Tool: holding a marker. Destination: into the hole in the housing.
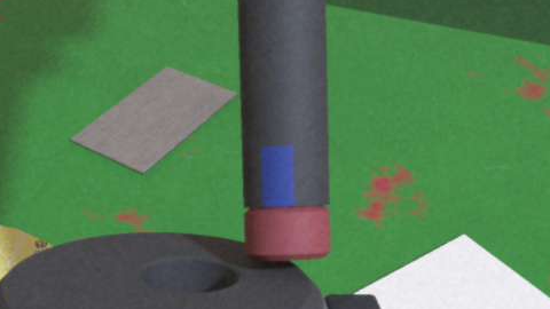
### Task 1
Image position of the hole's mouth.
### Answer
[189, 273]

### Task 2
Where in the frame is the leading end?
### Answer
[287, 258]

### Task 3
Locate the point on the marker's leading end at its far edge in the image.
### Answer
[286, 256]

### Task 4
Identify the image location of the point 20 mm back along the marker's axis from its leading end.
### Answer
[284, 136]

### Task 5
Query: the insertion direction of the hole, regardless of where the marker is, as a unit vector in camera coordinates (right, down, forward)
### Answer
[0.00, 0.93, 0.37]

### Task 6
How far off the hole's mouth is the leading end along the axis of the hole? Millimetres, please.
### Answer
2.1 mm

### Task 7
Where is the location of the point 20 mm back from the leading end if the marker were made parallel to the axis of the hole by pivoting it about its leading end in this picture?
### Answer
[295, 138]

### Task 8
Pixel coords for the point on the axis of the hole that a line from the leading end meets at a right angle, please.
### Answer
[189, 261]

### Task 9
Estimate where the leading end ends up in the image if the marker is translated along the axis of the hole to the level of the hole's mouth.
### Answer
[286, 270]

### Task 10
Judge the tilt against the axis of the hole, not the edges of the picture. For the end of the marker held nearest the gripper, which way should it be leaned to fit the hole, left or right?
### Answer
right

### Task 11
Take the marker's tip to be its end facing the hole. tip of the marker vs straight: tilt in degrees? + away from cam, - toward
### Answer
-16.2°

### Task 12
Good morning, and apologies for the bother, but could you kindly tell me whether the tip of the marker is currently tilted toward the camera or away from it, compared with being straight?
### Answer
Toward

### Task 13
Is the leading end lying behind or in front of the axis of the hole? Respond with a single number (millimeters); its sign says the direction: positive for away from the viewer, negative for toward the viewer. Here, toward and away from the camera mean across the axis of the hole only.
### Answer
+3.3

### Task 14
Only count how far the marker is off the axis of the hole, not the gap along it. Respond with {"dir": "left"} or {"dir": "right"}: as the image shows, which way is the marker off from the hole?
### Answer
{"dir": "right"}
